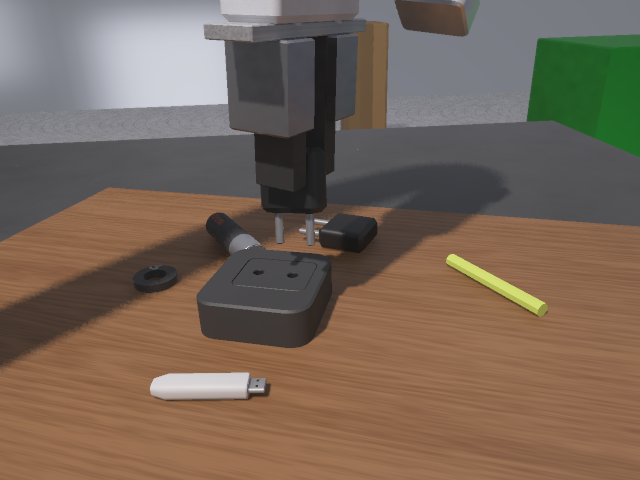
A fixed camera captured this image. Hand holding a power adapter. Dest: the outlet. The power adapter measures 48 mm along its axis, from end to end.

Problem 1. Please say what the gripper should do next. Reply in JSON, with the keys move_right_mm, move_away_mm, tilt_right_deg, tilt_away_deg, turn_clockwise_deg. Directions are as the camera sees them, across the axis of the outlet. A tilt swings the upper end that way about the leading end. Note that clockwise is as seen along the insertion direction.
{"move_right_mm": -11.3, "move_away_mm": 3.8, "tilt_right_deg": -1, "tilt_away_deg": -16, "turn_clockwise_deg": -18}
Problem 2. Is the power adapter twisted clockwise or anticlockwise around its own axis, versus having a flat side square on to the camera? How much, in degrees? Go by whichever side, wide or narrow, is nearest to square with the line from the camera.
35 deg clockwise
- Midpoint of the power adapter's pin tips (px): (295, 244)
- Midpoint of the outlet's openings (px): (275, 273)
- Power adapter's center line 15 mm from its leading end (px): (294, 215)
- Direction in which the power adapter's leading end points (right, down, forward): [0.04, 0.99, 0.15]
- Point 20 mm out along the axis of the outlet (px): (272, 239)
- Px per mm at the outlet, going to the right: 1.9
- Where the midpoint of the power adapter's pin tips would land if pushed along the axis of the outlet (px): (297, 275)
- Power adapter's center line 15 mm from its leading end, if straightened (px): (293, 217)
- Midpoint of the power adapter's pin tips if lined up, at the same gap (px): (273, 242)
